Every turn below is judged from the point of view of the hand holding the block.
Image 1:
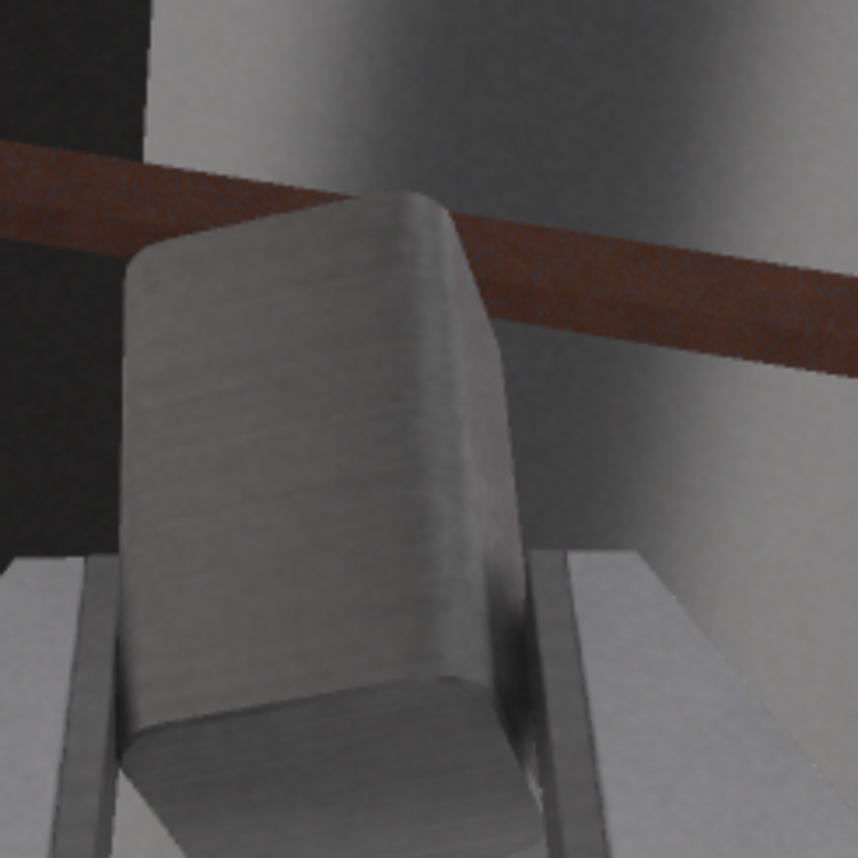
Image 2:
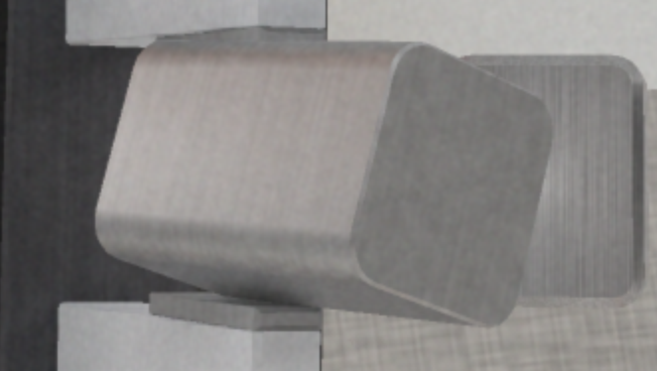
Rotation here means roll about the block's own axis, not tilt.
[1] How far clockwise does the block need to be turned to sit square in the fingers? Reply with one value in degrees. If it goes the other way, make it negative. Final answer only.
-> 15.7
